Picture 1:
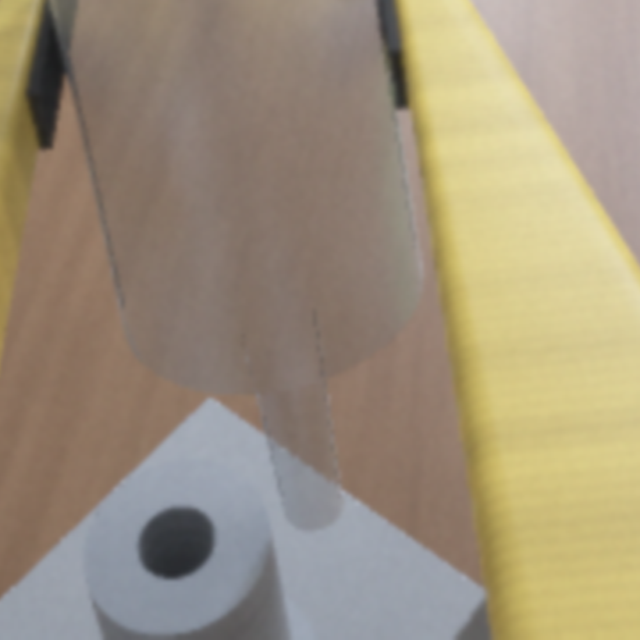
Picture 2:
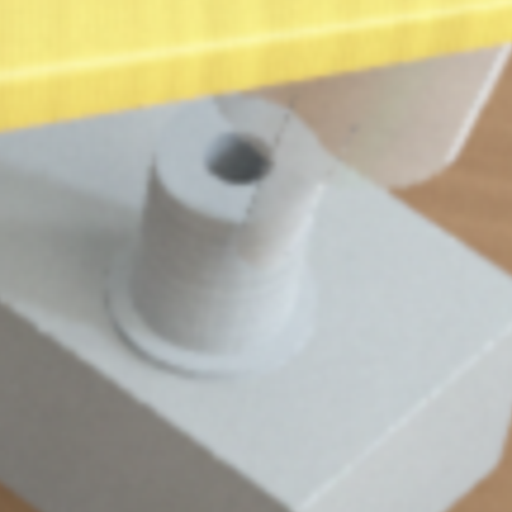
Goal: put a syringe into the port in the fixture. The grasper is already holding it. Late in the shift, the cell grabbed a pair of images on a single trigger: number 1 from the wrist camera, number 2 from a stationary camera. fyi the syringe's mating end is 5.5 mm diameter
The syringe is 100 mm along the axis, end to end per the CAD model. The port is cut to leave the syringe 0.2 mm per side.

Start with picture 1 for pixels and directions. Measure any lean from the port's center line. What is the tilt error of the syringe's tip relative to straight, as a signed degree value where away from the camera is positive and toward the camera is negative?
-10°

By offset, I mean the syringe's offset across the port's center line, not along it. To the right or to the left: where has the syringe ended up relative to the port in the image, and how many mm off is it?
To the right, 10 mm
